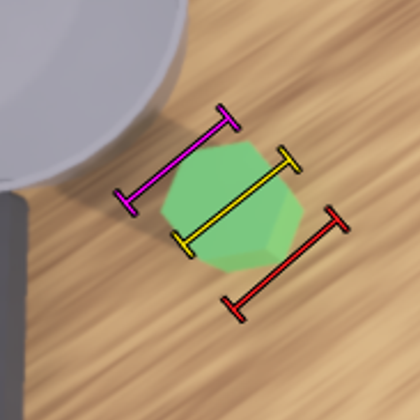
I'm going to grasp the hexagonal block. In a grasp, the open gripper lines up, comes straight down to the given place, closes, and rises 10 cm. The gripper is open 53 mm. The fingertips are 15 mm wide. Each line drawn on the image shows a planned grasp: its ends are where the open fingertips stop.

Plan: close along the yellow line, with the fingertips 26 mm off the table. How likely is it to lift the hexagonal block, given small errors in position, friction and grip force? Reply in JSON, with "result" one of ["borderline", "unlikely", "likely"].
{"result": "likely"}
